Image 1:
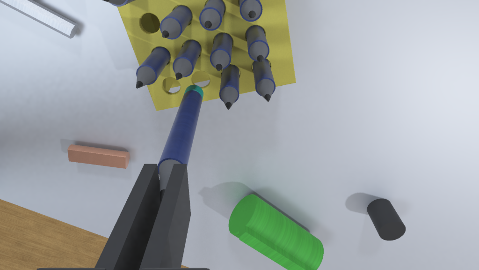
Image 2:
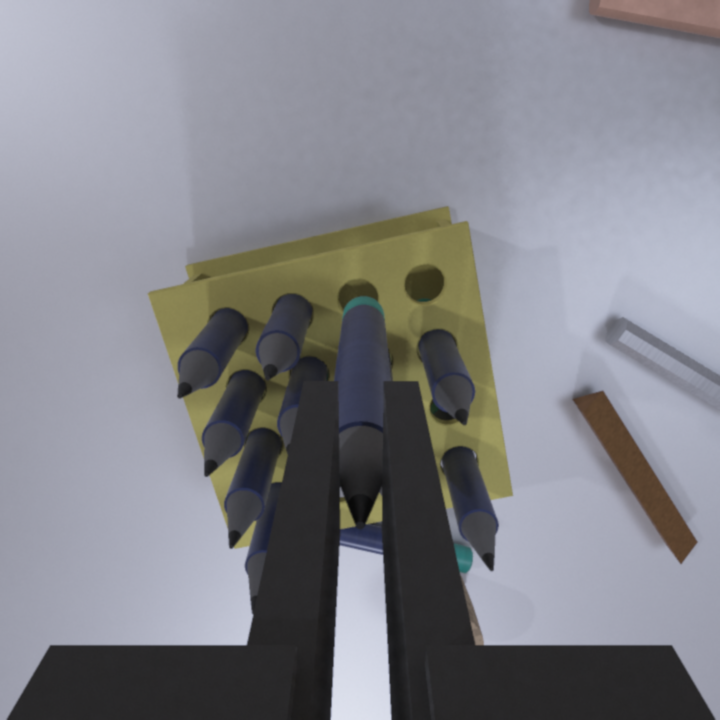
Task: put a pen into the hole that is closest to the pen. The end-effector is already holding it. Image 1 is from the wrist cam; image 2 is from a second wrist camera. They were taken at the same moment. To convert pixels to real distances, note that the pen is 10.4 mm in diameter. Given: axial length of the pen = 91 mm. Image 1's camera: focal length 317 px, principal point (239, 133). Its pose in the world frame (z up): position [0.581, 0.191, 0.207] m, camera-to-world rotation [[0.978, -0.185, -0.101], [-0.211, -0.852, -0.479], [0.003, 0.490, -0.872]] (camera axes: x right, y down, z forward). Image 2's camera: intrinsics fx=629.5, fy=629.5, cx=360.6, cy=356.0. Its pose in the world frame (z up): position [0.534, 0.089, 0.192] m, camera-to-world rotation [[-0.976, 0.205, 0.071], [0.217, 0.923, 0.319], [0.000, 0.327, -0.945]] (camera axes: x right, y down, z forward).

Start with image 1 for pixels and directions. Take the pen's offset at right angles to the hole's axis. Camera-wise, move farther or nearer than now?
Nearer
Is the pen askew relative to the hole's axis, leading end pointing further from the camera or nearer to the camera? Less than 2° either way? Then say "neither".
neither
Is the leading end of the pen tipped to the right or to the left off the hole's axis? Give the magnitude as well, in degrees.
0°
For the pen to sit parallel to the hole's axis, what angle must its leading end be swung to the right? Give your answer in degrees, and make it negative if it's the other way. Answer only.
0
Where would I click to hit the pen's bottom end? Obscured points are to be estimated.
(194, 92)
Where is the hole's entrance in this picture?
(200, 79)
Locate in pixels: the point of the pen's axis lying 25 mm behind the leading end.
(188, 111)
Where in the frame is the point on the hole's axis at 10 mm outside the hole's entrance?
(198, 85)
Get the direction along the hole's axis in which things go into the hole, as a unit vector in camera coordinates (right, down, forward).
[0.00, -0.49, 0.87]
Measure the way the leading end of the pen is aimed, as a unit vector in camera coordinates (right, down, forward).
[-0.01, -0.49, 0.87]
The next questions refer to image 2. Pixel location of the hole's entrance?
(358, 299)
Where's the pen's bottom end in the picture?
(363, 315)
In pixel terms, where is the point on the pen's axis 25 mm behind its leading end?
(363, 346)
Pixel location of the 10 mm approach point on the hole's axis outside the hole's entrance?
(358, 308)
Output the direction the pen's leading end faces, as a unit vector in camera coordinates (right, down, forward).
[0.01, -0.33, 0.94]
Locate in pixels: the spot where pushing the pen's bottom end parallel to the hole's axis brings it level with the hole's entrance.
(363, 297)
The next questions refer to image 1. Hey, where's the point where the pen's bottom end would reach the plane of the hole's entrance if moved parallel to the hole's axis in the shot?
(198, 80)
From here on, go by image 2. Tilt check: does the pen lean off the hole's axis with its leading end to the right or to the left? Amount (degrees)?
0°
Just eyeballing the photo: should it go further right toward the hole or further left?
It should go further left.
